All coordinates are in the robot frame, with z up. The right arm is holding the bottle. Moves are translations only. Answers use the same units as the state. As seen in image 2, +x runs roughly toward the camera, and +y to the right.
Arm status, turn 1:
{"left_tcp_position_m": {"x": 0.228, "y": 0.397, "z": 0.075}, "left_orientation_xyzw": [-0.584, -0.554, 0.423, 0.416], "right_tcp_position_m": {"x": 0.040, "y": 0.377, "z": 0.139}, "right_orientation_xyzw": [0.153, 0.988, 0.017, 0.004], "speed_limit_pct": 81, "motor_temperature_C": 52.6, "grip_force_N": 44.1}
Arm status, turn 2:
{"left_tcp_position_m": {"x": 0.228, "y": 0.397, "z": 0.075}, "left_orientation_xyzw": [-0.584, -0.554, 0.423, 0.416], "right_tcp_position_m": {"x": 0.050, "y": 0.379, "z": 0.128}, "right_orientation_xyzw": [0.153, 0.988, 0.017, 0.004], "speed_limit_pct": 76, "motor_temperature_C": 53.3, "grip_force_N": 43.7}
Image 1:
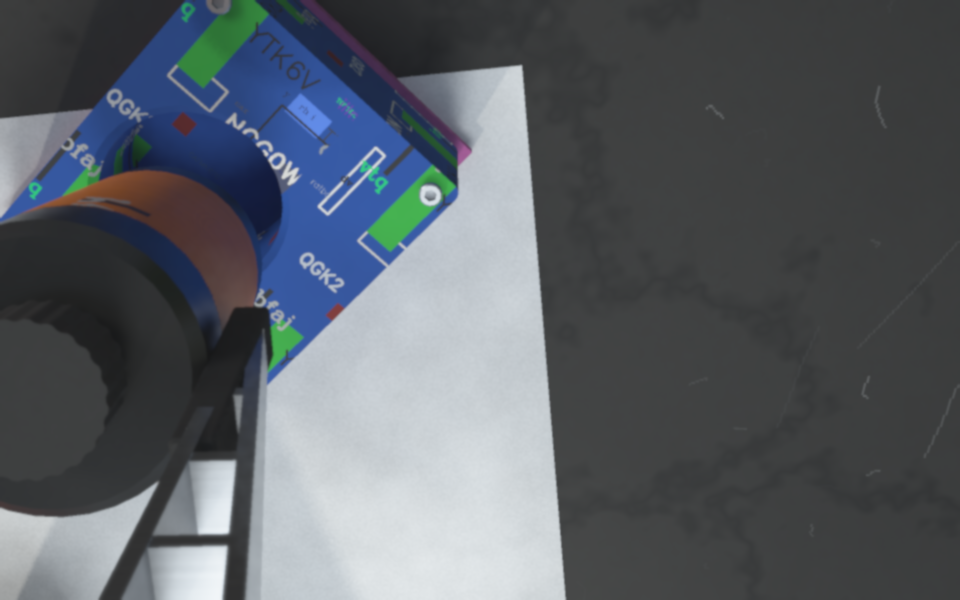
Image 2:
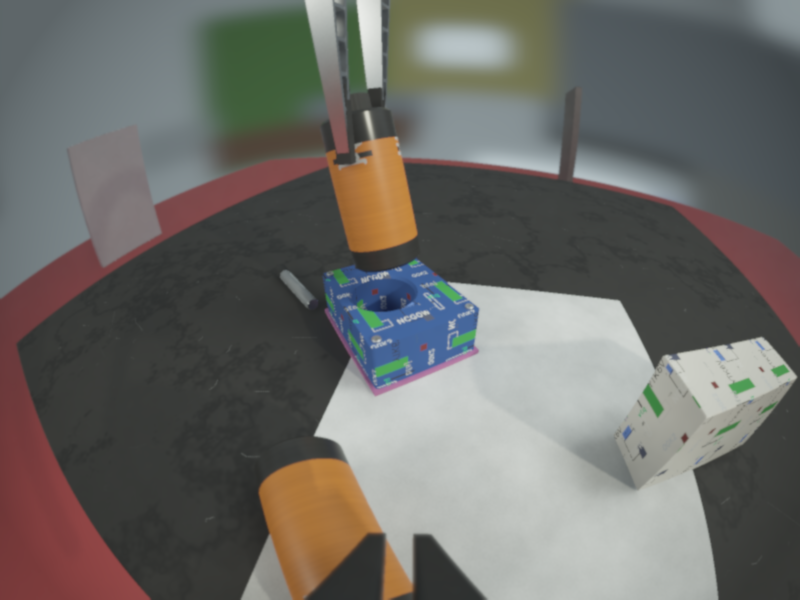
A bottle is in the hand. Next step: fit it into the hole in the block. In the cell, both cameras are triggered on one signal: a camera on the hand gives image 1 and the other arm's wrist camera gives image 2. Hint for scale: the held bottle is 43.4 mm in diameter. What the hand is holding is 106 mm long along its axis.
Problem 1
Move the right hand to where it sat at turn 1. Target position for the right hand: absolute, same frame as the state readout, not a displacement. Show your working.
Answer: Now at {"x": 0.050, "y": 0.379, "z": 0.128}
Move by {"x": -0.010, "y": -0.002, "z": 0.011}
x: 0.050 - 0.010 = 0.040
y: 0.379 - 0.002 = 0.377
z: 0.128 + 0.011 = 0.139
=> {"x": 0.040, "y": 0.377, "z": 0.139}

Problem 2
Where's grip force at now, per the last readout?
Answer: 43.7 N

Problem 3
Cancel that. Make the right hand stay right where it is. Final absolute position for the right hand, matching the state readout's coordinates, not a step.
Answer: {"x": 0.050, "y": 0.379, "z": 0.128}
